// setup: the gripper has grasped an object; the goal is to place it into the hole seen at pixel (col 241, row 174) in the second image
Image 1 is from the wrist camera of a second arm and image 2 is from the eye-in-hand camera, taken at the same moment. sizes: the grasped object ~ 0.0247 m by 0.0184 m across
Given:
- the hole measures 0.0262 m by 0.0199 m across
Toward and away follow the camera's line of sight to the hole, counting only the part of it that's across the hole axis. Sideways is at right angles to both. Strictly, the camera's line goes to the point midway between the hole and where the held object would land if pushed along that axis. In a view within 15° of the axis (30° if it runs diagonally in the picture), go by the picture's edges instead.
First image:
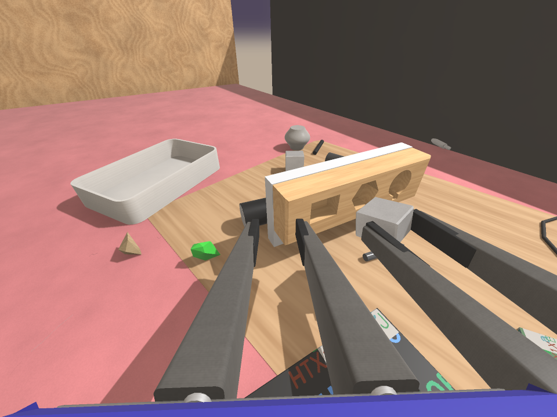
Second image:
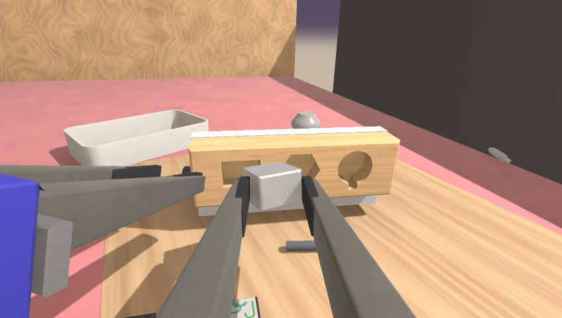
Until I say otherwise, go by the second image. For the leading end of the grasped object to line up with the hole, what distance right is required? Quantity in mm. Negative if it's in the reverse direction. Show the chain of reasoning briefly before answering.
Leading end at (262, 179), hole at (241, 174)
Gap along the axis ≈ 27.7 mm
Pushed straight in, it lands at (258, 160)
Its miss has a component of 18.8 px right
Scale that way ≈ 1.46 px/mm
Offset = 18.8 / 1.46 = 12.9 mm
=> -12.9
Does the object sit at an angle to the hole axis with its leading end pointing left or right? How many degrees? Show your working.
Leading end at (262, 179)
20 mm back along its center line: (277, 187)
If it were straight, that would be at (266, 196)
The difference has a component of 11.7 px right
At about 1.86 px/mm, that's 11.7 / 1.86 = 6.3 mm
Its tail end leans asin(6.3 / 20) = 18° that way, so its leading end points left
=> 18° left
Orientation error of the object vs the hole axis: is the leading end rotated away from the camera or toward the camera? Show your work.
Leading end at (262, 179)
20 mm back along its center line: (277, 187)
If it were straight, that would be at (266, 196)
The difference has a component of 5.4 px toward the camera
At about 1.61 px/mm, that's 5.4 / 1.61 = 3.4 mm
Its tail end leans asin(3.4 / 20) = 10° that way, so its leading end points away from the camera
=> away
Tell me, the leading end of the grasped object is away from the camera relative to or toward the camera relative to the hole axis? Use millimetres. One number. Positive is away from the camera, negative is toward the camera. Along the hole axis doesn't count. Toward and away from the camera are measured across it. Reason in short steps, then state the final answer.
The second image: leading end at (262, 179), hole at (241, 174)
The first image: leading end at (364, 215), hole at (324, 209)
Let g be the gap along the axis, d the offset away from the second image's camera, and s the offset to the right in the second image
s ≈ 12.9 mm
In the second image it looks 4.3 mm out along the axis: 0.44 g + 0.9 d - 0.06 s = 4.3
In the first image it looks 22.4 mm out along the axis: 0.79 g + 0.51 d + 0.34 s = 22.4
Solving: g = 28.0 mm, d = -8.1 mm
=> -8.1
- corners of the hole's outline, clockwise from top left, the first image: (311, 203), (340, 194), (336, 214), (309, 224)
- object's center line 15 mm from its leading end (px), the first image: (386, 222)
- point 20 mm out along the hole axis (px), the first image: (341, 224)
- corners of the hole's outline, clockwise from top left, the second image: (221, 161), (260, 159), (260, 185), (223, 187)
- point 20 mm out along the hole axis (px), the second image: (242, 187)
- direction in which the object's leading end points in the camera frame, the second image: [-0.44, -0.16, 0.88]
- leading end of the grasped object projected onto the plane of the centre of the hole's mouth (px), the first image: (338, 195)
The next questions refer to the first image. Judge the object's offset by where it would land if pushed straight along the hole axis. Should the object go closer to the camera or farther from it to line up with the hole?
Closer
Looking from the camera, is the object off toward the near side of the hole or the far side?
Far side
